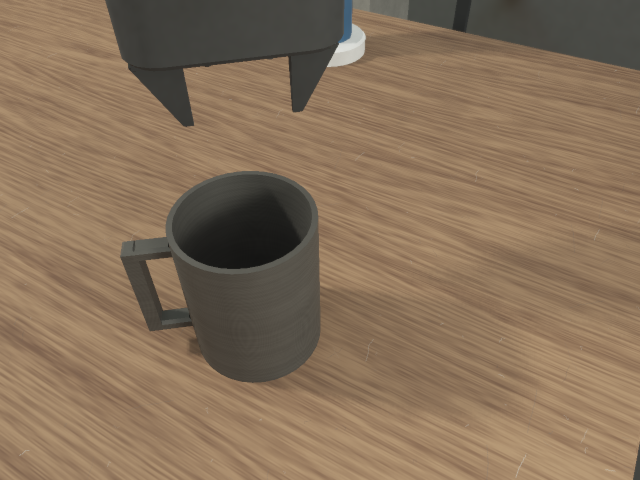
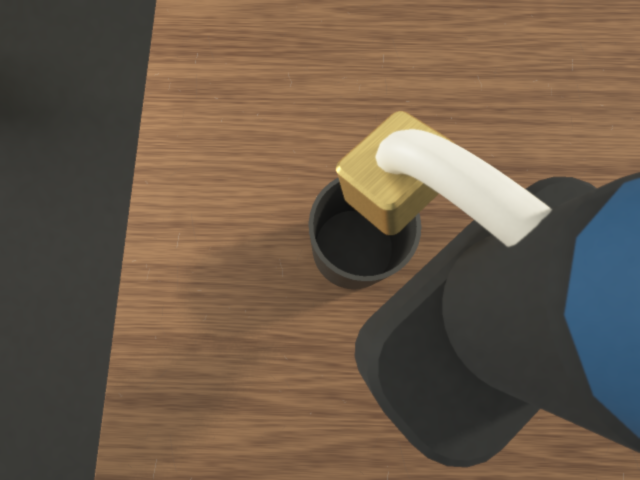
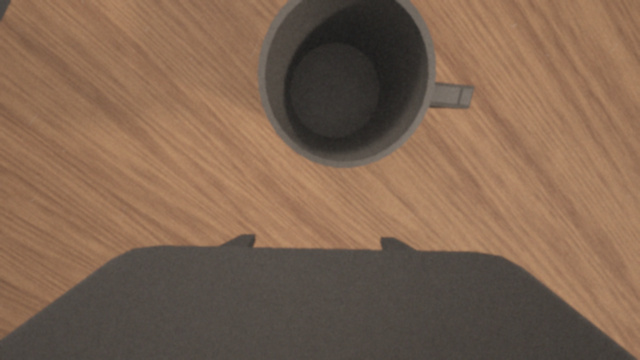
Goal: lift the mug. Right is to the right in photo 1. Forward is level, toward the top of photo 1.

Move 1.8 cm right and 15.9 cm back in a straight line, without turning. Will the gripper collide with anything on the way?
No.
